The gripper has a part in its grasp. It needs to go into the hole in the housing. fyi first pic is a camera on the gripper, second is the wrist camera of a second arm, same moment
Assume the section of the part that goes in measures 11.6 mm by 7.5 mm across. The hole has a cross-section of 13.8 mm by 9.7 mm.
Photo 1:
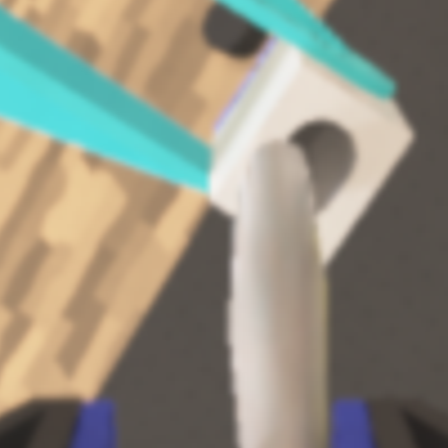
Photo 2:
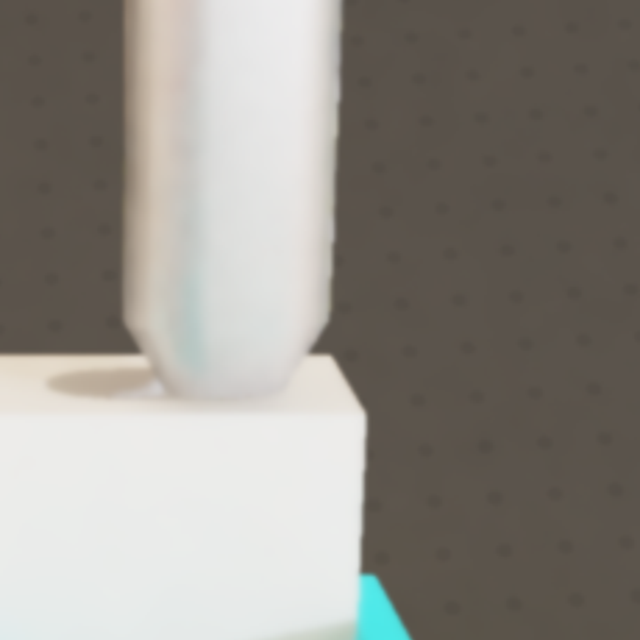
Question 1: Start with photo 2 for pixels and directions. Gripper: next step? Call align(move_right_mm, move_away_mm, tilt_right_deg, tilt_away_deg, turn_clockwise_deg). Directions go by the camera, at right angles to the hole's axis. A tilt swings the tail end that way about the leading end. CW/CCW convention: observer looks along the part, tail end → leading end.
align(-3.6, 3.7, 0, 1, 14)
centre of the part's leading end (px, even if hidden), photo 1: (272, 175)
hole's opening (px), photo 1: (311, 168)
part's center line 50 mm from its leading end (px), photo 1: (278, 314)
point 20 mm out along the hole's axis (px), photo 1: (322, 214)
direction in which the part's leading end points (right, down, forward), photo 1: [0.01, -0.20, 0.98]
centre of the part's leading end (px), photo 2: (224, 389)
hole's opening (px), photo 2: (161, 383)
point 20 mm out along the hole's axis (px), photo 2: (165, 26)
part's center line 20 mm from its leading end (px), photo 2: (233, 20)
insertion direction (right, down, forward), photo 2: [0.00, 0.95, 0.32]
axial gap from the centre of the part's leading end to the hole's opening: 0.5 mm
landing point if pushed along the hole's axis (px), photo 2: (224, 397)
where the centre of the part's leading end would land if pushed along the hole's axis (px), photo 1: (271, 174)
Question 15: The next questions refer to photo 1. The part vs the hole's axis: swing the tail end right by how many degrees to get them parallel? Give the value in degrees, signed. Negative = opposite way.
1
